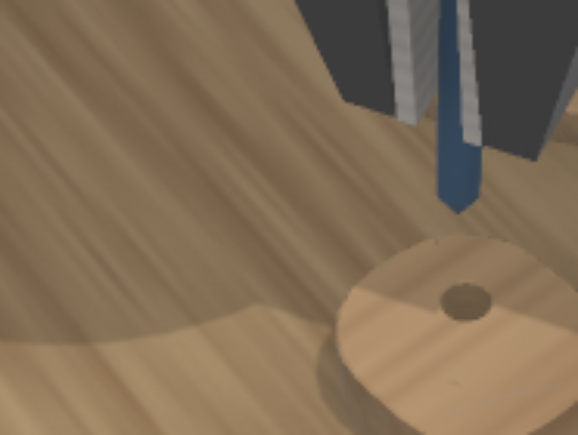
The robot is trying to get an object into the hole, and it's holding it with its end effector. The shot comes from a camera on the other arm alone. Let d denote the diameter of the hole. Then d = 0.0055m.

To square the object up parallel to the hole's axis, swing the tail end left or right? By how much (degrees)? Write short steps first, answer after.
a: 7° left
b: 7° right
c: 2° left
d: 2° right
Lower end at (457, 210)
10 mm back along its center line: (459, 137)
If it were straight, that would be at (455, 138)
The difference has a component of 4.4 px right
At about 10.05 px/mm, that's 4.4 / 10.05 = 0.4 mm
Its tail end leans asin(0.4 / 10) = 2° that way, so its lower end points left
Final answer: c
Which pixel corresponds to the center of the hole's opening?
(465, 301)
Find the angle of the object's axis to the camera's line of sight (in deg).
46°
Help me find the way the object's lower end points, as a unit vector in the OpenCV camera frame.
[-0.08, 0.55, 0.83]
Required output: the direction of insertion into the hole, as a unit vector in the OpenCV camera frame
[-0.04, 0.53, 0.85]
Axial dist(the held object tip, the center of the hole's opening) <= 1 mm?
no
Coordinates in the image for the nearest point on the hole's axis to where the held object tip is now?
(463, 218)
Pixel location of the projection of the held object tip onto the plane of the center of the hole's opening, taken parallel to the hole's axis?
(459, 292)
